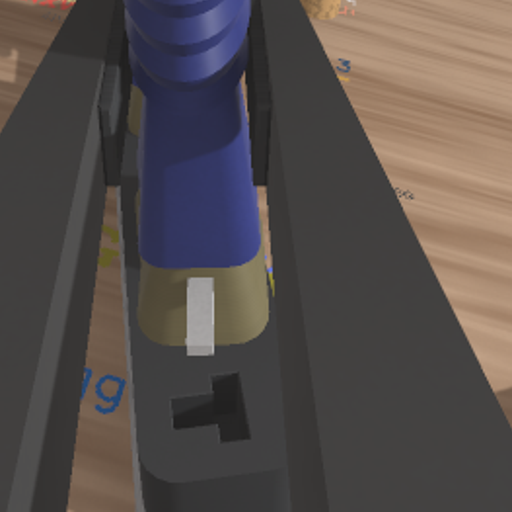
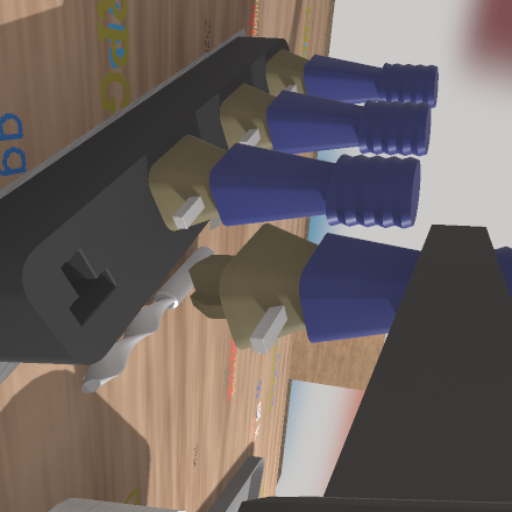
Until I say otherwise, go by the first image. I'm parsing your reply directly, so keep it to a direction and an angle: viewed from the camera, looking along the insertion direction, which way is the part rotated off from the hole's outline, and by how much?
clockwise 8°
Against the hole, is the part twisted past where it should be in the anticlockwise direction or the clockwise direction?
clockwise
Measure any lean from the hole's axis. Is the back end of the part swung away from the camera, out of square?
No
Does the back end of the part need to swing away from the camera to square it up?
Yes
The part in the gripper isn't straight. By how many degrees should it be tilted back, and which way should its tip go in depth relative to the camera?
2°, tip toward the camera
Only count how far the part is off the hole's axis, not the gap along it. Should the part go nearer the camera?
Yes
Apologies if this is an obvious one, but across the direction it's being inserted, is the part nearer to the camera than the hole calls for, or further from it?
further
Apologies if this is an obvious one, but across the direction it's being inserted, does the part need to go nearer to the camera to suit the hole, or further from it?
nearer
